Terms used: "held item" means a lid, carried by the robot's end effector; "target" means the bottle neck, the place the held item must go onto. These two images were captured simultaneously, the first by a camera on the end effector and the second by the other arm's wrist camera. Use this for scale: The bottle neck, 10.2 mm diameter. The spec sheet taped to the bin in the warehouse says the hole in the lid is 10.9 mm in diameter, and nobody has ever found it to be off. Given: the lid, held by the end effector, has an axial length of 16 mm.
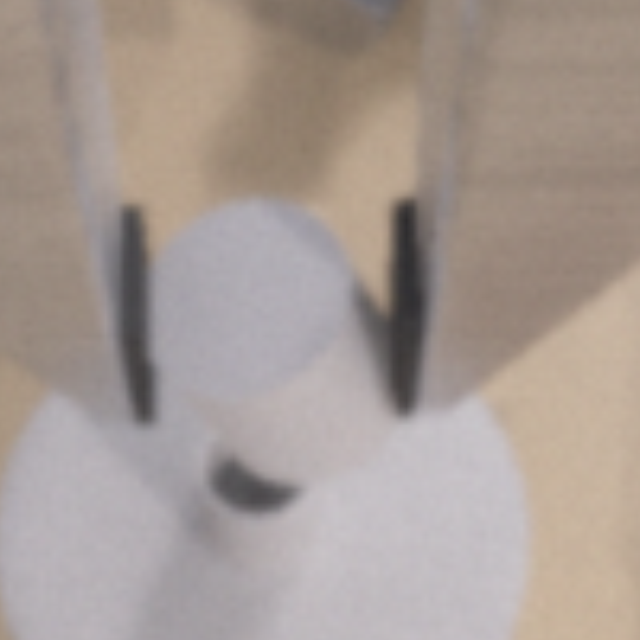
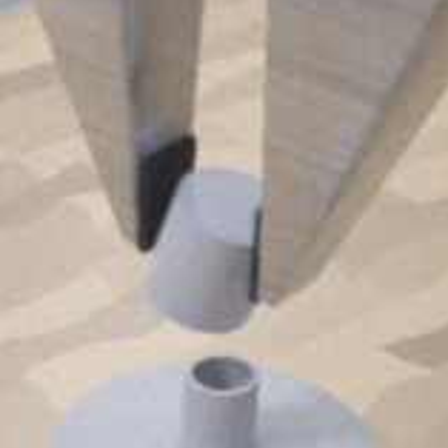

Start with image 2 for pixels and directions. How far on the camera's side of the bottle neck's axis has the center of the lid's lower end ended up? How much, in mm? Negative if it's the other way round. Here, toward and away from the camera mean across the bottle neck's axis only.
-2

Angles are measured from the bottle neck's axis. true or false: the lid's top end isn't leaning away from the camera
true

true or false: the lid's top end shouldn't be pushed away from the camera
false

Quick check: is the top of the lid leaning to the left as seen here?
No.

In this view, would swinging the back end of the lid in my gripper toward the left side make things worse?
No

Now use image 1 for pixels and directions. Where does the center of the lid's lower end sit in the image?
(313, 392)

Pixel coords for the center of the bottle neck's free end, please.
(257, 464)

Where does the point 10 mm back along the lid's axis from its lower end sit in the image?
(271, 334)

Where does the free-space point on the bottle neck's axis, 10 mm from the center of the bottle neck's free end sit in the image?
(255, 408)

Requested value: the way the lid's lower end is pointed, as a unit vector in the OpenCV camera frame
[0.32, 0.35, 0.88]

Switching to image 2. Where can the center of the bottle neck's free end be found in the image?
(222, 373)

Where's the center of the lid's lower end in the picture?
(197, 295)

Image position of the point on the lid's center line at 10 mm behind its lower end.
(220, 240)

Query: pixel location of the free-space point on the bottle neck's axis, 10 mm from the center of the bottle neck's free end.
(226, 310)

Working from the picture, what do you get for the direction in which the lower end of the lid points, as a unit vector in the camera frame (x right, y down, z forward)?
[-0.37, 0.72, 0.59]

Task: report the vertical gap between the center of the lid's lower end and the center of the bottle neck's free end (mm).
11 mm

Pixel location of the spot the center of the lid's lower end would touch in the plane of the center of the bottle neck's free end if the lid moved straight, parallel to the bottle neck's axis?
(193, 363)

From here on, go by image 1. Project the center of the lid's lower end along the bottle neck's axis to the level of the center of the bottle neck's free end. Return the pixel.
(312, 454)
